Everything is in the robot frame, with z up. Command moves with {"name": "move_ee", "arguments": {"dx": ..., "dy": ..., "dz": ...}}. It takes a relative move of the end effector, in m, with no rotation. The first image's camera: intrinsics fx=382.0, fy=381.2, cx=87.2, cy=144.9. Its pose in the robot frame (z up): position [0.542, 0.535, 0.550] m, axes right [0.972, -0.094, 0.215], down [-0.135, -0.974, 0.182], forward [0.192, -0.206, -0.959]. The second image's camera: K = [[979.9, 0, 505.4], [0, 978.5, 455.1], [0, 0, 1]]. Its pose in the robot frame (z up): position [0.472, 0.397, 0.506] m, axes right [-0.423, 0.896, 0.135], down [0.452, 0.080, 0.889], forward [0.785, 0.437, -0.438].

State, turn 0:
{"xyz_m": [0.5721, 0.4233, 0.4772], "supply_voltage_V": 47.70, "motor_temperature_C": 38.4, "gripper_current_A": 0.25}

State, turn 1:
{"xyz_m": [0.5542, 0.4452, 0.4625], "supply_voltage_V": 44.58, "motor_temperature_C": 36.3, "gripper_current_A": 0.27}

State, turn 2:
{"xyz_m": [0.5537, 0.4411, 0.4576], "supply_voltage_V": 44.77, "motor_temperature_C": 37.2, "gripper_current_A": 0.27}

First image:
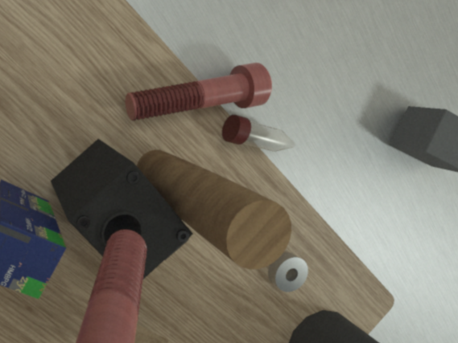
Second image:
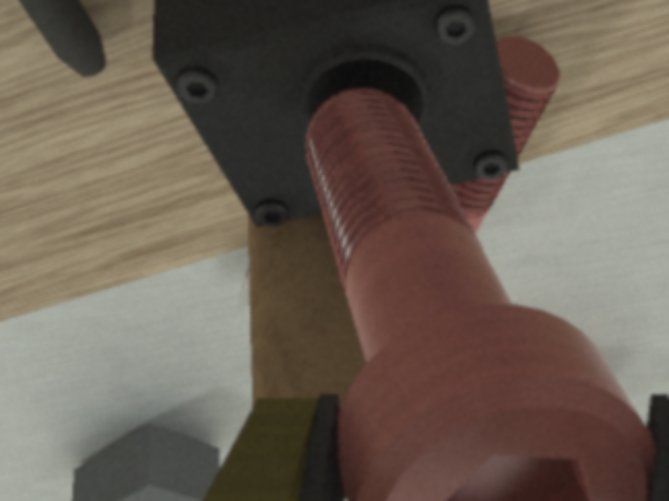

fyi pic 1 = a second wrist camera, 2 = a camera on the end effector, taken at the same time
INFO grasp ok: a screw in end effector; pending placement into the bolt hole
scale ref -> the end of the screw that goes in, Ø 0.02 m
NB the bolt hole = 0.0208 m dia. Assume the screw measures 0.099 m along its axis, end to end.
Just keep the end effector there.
{"name": "move_ee", "arguments": {"dx": 0.0000, "dy": 0.0000, "dz": 0.0000}}
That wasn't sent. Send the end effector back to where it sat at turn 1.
{"name": "move_ee", "arguments": {"dx": 0.0005, "dy": 0.0041, "dz": 0.0049}}
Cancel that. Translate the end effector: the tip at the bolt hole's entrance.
{"name": "move_ee", "arguments": {"dx": 0.0016, "dy": 0.0021, "dz": -0.0114}}
